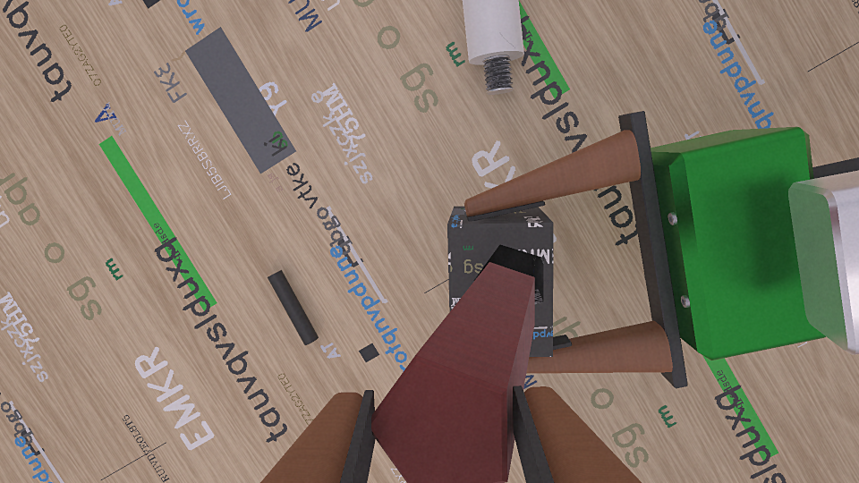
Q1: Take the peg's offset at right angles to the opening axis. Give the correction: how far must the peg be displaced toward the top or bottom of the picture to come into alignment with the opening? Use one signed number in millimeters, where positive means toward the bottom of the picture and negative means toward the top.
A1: -5 mm
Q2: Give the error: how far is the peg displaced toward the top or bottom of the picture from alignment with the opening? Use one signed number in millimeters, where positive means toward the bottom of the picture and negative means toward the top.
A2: +5 mm
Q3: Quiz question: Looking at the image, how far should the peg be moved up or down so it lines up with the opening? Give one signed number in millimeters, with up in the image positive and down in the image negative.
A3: +5 mm
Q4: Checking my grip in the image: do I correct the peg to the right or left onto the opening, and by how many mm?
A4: Right, 4 mm
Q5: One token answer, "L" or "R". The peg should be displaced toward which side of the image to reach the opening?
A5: R
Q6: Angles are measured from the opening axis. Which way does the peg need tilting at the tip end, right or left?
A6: Left
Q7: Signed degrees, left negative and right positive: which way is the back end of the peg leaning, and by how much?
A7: -9°
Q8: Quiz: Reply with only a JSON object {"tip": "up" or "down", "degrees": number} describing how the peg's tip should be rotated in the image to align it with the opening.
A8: {"tip": "up", "degrees": 3}
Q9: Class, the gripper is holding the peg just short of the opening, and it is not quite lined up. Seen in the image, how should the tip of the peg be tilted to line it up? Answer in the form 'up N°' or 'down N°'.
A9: up 3°
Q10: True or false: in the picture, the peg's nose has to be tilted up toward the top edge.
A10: True
